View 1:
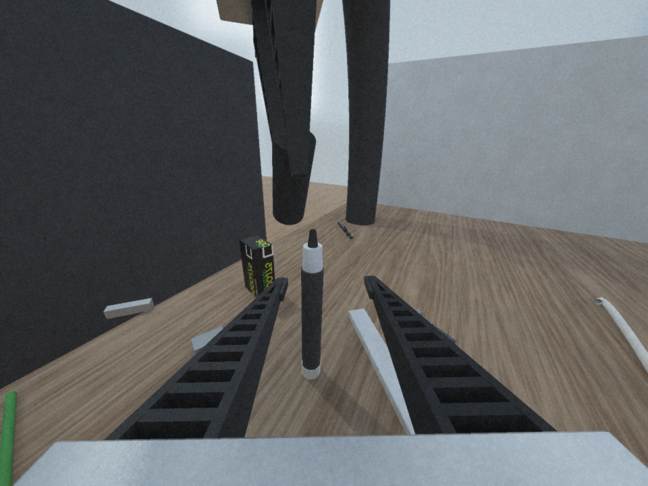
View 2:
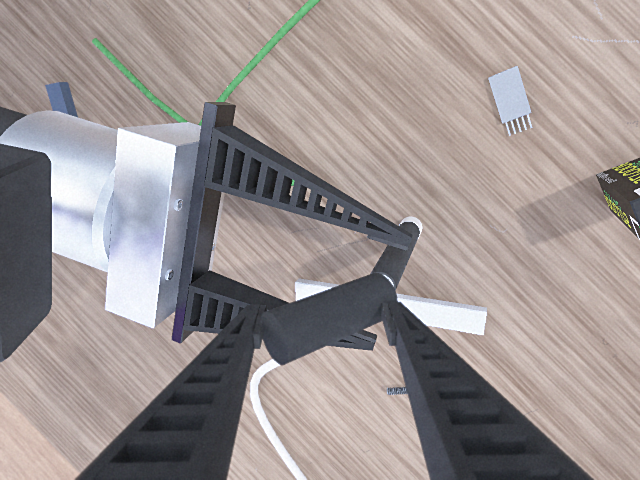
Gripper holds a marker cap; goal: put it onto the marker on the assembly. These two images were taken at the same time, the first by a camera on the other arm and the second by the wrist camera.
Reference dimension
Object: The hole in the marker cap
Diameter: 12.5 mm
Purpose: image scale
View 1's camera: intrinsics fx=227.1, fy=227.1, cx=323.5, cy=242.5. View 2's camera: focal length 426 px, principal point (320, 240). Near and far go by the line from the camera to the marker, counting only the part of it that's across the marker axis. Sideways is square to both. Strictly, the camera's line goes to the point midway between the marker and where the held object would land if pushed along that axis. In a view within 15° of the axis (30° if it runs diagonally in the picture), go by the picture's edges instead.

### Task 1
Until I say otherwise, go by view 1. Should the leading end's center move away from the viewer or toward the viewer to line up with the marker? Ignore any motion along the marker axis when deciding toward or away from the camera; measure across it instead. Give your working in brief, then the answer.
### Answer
View 1: leading end at (288, 213), marker at (313, 230)
View 2: leading end at (381, 295), marker at (367, 311)
Let g be the gap along the axis, d the offset away from view 1's camera, and s the offset to the right in view 1
s ≈ -12.5 mm
In view 1 it looks 8.7 mm out along the axis: 0.93 g + 0.36 d + 0.02 s = 8.7
In view 2 it looks 1.6 mm across the axis (right is positive): 0.97 d + 0.23 s = 1.6
Solving: g = 7.8 mm, d = 4.6 mm
So: toward
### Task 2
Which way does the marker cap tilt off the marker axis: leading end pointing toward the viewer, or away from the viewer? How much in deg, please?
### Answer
away, 33 degrees
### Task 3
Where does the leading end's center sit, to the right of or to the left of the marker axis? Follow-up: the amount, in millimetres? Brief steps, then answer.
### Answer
Leading end at (288, 213), marker at (313, 230)
Gap along the axis ≈ 7.8 mm
Pushed straight on, it lands at (288, 227)
Its miss has a component of 24.0 px to the left
Scale that way ≈ 1.92 px/mm
Offset = 24.0 / 1.92 = 12.5 mm
So: left, 12.5 mm
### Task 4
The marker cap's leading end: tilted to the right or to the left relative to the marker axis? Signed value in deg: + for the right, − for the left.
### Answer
-6
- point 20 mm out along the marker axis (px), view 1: (313, 191)
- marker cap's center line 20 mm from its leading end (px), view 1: (290, 184)
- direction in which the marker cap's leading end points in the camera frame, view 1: [-0.18, 0.53, 0.83]
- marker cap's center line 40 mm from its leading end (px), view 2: (280, 335)
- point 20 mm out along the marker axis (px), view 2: (352, 340)
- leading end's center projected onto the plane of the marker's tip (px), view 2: (386, 285)
